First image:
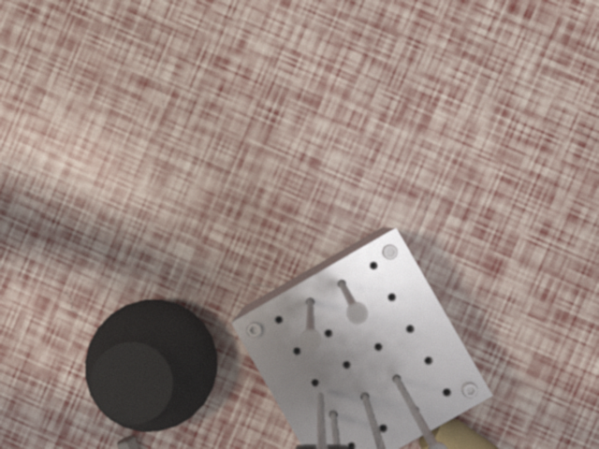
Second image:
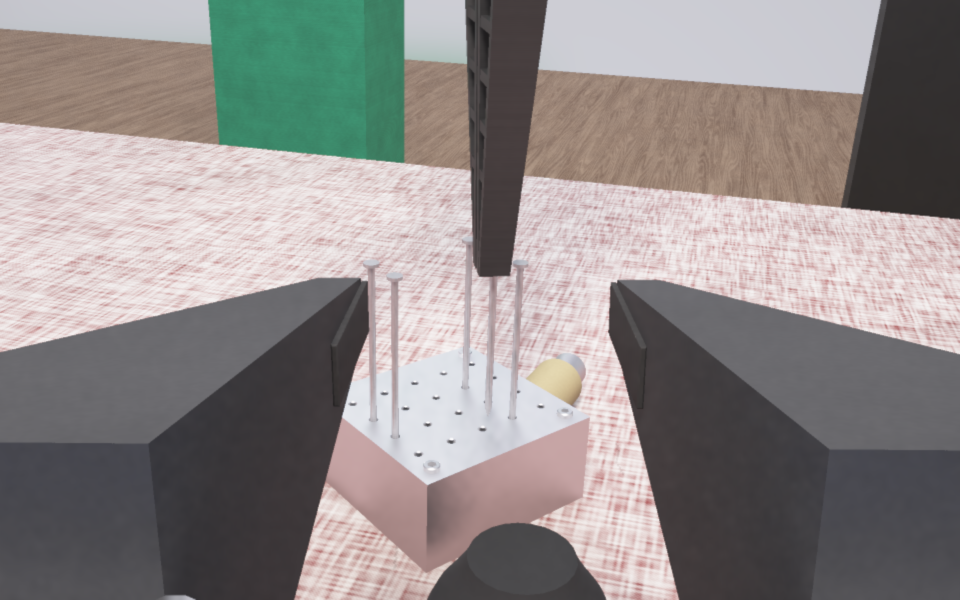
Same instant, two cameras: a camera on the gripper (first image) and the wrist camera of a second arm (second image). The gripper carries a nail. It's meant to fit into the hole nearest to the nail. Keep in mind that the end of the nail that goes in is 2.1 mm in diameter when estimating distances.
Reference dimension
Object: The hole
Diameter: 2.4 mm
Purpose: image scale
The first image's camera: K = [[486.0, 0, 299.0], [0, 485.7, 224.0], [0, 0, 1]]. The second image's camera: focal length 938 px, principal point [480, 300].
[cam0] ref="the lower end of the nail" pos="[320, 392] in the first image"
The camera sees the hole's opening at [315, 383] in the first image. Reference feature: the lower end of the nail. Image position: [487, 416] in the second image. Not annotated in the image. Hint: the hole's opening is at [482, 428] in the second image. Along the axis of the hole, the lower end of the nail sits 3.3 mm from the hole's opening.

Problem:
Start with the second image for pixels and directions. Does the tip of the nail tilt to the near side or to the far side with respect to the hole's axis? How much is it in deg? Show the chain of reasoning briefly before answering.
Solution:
If it were straight, the nail would be seen about 60° from end-on
It's seen about 59° from end-on
Its back end leans 60 - 59 = 1° to the near side, so its tip points to the far side
So: 1° to the far side
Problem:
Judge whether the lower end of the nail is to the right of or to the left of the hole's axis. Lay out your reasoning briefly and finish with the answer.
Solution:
Tip at [487, 416], hole at [482, 428]
Gap along the axis ≈ 3.3 mm
Pushed straight in, it lands at [487, 425]
Its miss has a component of 4.8 px right
Scale that way ≈ 3.35 px/mm
Offset = 4.8 / 3.35 = 1.4 mm
So: Right
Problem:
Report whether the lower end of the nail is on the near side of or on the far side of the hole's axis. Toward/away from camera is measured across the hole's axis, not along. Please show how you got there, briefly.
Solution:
The second image: tip at [487, 416], hole at [482, 428]
The first image: tip at [320, 392], hole at [315, 383]
Let g be the gap along the axis, d the offset away from the second image's camera, and s the offset to the right in the second image
s ≈ 1.4 mm
In the second image it looks 3.8 mm out along the axis: 0.86 g + 0.52 d = 3.8
In the first image it looks 1.5 mm across the axis (right is positive): 0.98 d - 0.21 s = 1.5
Solving: g = 3.3 mm, d = 1.8 mm
So: Far side
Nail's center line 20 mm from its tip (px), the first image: [321, 417]
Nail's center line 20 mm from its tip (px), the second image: [490, 356]
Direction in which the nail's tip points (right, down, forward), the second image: [-0.03, 0.91, 0.40]
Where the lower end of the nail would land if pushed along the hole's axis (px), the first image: [320, 388]
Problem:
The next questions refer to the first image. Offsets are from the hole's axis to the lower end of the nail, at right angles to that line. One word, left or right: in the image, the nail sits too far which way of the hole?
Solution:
right
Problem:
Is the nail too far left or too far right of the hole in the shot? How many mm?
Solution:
Right, 1.5 mm
